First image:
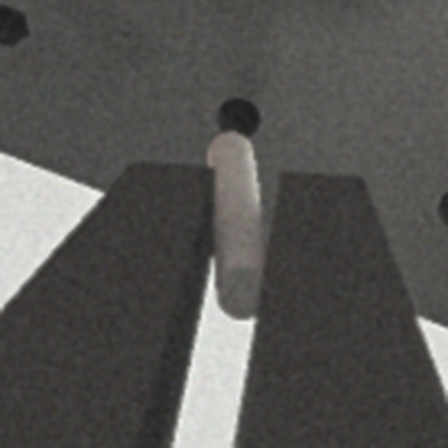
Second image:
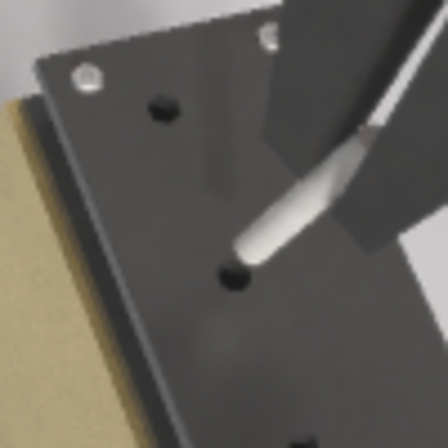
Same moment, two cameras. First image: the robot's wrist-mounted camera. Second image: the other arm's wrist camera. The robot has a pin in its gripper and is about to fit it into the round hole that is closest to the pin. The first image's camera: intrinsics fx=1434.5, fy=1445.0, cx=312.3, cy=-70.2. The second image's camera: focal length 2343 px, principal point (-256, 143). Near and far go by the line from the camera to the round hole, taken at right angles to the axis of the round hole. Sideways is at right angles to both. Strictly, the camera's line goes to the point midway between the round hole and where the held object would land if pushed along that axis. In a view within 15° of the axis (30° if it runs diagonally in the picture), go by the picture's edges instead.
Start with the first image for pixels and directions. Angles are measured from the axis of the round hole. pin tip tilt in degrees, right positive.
-6
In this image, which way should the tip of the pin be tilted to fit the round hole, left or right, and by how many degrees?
Right, 6 degrees
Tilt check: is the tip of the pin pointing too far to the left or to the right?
left
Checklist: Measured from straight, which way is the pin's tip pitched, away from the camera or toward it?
The tip is pitched 10° away from the camera.
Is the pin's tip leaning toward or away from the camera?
It's leaning away from the camera.
